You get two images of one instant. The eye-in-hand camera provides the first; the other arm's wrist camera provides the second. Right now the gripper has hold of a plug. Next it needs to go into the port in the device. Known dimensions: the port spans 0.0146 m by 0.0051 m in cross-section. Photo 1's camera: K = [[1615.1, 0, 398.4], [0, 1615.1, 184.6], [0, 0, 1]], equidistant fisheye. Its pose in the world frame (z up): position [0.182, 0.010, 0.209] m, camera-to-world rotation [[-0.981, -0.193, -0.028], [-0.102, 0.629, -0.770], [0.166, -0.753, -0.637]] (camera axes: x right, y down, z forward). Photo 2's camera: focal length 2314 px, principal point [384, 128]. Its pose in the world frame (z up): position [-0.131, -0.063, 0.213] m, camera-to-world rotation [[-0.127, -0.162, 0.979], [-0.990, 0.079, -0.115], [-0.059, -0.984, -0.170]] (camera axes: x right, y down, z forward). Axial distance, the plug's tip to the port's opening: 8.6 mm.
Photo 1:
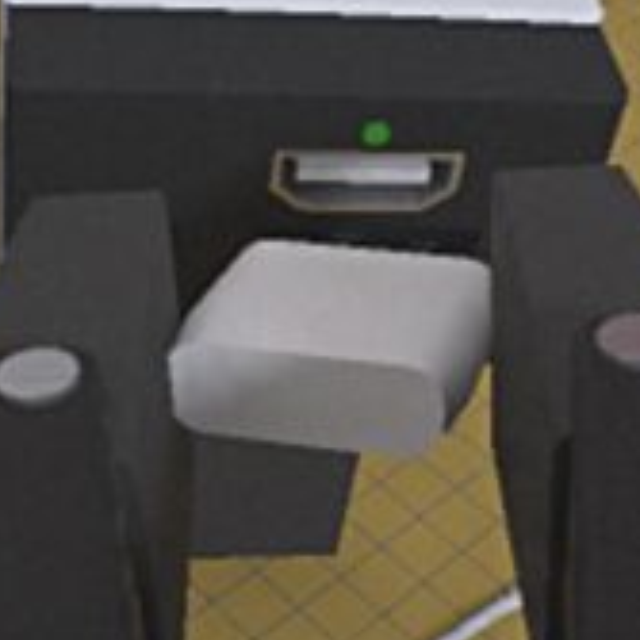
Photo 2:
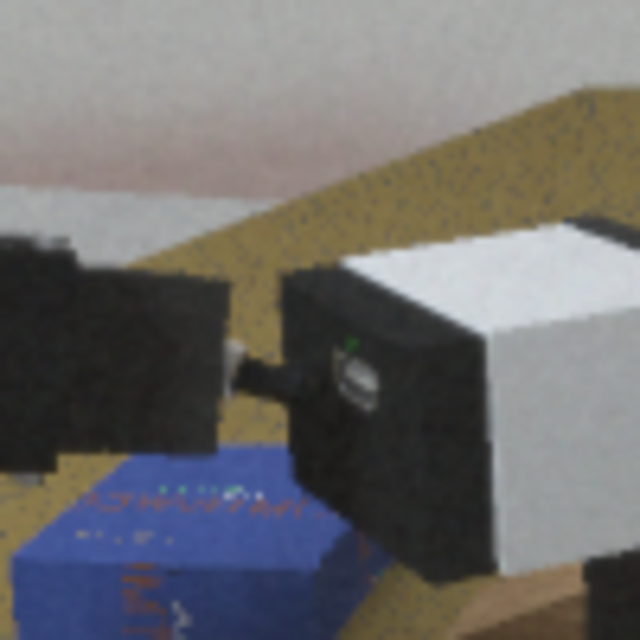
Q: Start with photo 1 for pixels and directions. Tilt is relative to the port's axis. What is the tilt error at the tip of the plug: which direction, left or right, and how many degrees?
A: Right, 18°
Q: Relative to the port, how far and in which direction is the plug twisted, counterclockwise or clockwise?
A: It's twisted 10° counterclockwise.
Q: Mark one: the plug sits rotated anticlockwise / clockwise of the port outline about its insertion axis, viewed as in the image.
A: anticlockwise
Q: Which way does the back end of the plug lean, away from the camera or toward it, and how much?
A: Toward the camera, 27 degrees.
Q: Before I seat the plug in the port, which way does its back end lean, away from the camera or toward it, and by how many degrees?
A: Toward the camera, by 27 degrees.
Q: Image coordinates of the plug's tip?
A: [397, 249]
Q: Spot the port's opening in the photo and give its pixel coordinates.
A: [365, 181]
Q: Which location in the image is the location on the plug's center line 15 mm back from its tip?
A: [349, 324]
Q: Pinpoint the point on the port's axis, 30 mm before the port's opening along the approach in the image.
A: [432, 462]
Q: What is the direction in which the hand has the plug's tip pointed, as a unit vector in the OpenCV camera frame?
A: [0.22, -0.32, 0.92]
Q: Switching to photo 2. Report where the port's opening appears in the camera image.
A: [355, 380]
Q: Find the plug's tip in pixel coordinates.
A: [301, 390]
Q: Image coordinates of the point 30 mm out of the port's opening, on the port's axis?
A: [150, 417]
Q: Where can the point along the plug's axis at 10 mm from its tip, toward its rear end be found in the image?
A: [231, 371]
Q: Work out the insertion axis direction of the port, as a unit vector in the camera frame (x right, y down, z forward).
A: [0.92, -0.12, 0.38]
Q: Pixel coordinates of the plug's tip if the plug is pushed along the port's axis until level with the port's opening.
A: [358, 380]
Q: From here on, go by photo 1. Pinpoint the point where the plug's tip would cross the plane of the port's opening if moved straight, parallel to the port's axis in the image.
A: [379, 178]
